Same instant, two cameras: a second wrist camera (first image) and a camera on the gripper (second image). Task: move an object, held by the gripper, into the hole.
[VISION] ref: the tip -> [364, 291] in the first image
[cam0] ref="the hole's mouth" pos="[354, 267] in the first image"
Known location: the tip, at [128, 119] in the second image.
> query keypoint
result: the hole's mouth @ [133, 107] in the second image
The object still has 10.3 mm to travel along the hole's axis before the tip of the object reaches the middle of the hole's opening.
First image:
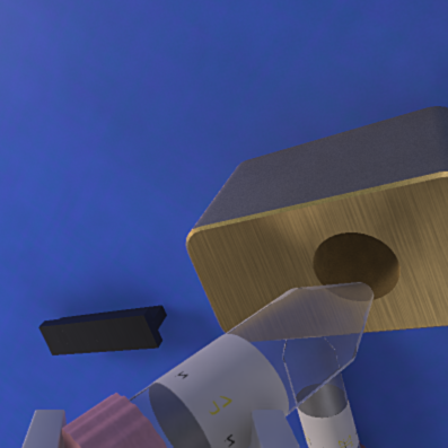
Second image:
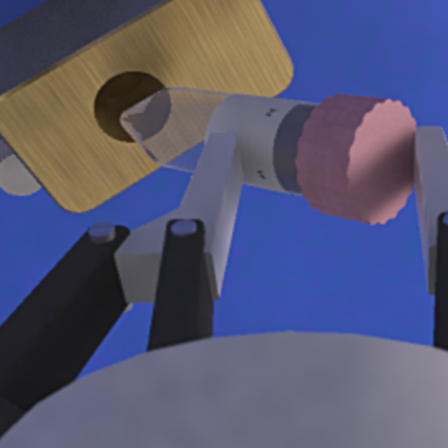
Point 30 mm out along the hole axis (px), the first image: [346, 329]
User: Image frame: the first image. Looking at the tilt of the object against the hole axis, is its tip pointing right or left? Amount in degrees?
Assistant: Right, 29.6°
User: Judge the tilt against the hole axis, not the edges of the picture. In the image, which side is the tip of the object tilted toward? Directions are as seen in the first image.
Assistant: Right
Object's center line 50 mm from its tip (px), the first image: [229, 391]
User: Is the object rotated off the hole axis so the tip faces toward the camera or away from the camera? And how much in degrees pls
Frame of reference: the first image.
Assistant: Toward, 8.1°
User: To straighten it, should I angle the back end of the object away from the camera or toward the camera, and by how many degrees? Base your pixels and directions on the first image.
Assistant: Toward the camera, 8.1 degrees
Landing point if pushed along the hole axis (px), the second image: [122, 106]
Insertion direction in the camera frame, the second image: [-0.40, -0.41, 0.82]
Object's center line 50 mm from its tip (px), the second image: [257, 141]
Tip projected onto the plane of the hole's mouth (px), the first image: [366, 272]
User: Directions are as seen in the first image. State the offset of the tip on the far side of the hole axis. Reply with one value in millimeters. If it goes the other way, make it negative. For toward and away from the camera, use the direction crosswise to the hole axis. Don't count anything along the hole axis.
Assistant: 1
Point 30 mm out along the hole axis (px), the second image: [153, 147]
